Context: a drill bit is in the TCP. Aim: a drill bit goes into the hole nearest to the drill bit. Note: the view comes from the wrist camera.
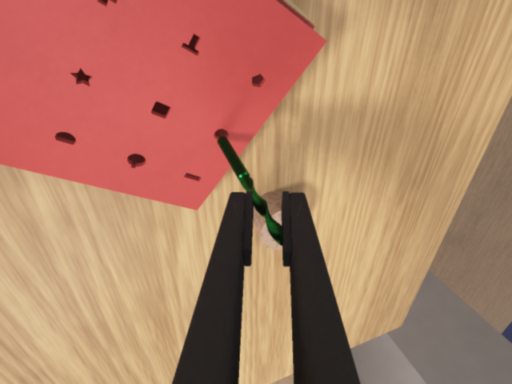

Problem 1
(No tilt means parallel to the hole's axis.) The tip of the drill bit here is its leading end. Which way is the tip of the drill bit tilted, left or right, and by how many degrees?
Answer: Left, 14 degrees
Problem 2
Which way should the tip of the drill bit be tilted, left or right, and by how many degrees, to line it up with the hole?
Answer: Right, 14 degrees
